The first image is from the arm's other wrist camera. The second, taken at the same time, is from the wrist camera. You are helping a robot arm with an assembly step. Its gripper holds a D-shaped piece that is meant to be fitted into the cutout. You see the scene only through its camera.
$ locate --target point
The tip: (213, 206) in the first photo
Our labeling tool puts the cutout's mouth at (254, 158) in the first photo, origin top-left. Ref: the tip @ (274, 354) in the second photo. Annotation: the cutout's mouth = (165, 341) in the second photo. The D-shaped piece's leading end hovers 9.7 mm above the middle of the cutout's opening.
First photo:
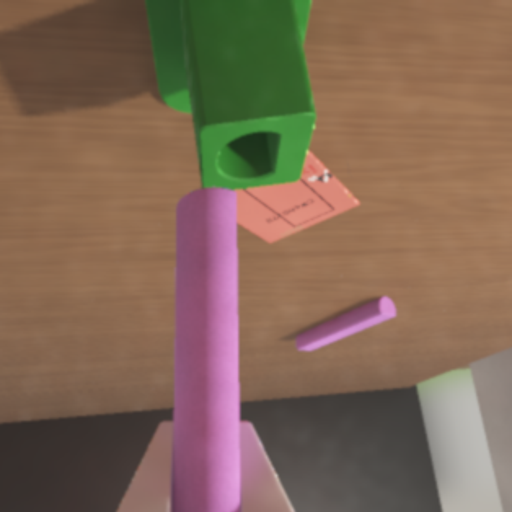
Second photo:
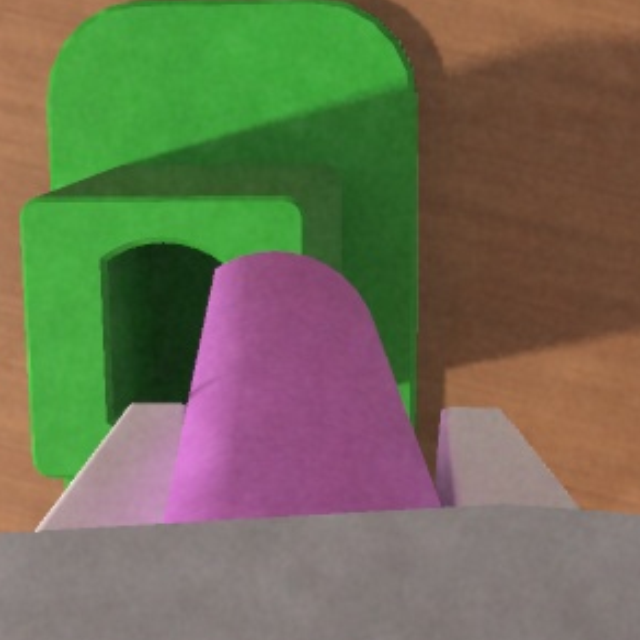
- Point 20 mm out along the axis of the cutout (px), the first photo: (267, 241)
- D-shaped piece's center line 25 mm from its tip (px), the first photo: (213, 315)
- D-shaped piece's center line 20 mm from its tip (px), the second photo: (276, 407)
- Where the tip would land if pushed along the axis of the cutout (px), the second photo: (288, 333)
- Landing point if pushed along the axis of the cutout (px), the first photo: (207, 166)
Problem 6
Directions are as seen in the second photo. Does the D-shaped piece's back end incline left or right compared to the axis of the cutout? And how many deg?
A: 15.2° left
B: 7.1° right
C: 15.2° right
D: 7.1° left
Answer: B
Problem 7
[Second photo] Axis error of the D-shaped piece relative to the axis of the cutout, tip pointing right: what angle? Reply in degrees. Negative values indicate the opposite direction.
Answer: -7.1
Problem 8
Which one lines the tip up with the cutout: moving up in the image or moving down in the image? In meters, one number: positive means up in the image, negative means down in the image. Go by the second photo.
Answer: -0.001
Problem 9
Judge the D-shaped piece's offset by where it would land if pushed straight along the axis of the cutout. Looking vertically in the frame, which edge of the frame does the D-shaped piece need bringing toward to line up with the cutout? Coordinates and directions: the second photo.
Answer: The bottom edge
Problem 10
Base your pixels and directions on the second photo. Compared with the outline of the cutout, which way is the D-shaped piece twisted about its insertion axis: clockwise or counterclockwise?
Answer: It's twisted clockwise.
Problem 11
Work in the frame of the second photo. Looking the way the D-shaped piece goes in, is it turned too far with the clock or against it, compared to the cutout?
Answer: With it
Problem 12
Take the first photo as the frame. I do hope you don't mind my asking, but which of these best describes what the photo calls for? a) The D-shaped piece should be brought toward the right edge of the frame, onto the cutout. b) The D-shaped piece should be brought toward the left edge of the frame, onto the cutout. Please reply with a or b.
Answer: a
